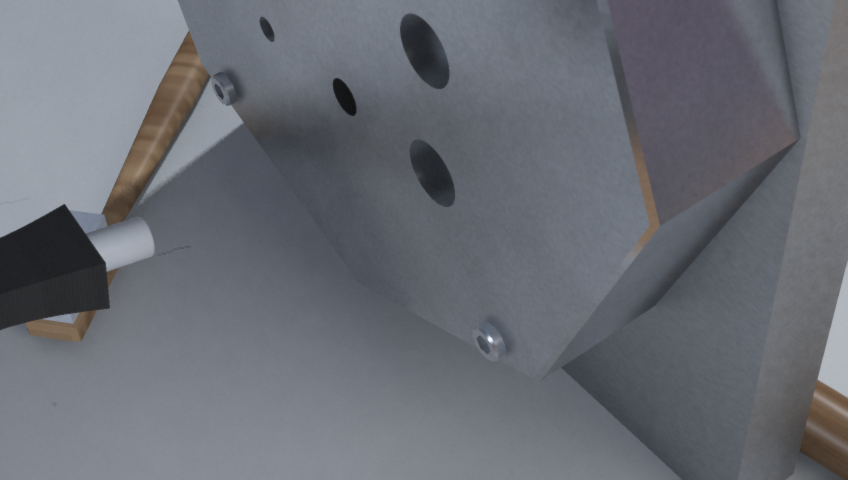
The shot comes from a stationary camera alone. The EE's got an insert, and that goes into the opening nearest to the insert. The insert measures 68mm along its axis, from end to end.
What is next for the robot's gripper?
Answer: Tilt the insert's back end 9° down in the image and 4° away from the camera, pivoting on its tip. Shift the insert 5 mm up in the image and 2 mm towards the camera. Then push it straight in.
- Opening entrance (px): (344, 97)
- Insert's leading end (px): (146, 236)
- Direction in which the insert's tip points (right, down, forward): [0.83, -0.31, 0.46]
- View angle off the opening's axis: 67°
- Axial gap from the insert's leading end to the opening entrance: 38 mm
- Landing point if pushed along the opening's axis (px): (355, 126)
